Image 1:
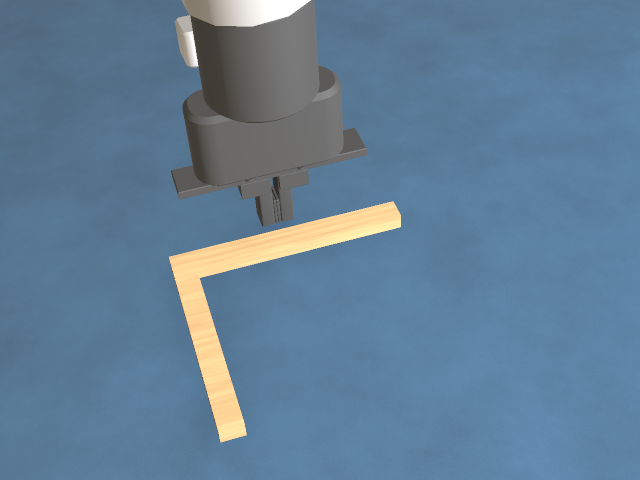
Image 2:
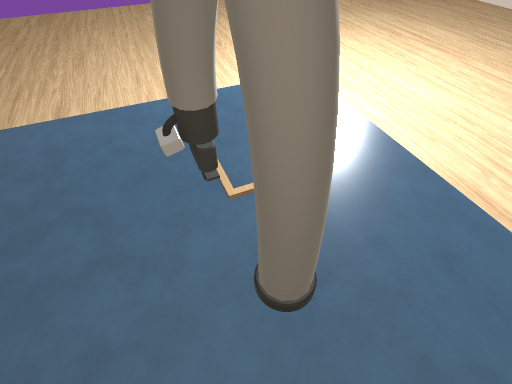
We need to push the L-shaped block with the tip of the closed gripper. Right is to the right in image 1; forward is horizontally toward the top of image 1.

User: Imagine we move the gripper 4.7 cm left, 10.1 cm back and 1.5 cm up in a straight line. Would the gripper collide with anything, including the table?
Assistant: Yes.
